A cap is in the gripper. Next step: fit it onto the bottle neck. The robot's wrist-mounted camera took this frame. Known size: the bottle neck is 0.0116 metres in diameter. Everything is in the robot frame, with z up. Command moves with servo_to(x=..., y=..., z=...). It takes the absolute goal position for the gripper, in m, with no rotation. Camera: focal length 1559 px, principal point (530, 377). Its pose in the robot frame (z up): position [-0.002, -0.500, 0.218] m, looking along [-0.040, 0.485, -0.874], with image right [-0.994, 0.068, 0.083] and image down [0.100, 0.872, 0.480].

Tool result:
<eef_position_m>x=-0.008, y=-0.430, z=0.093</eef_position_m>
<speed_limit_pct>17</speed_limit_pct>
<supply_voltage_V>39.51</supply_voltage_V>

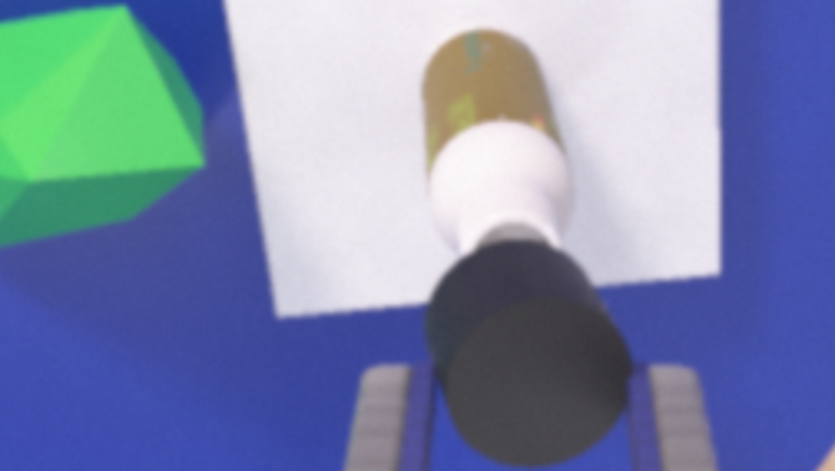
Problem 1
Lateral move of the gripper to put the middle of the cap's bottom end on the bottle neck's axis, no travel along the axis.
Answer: servo_to(x=-0.010, y=-0.423, z=0.093)
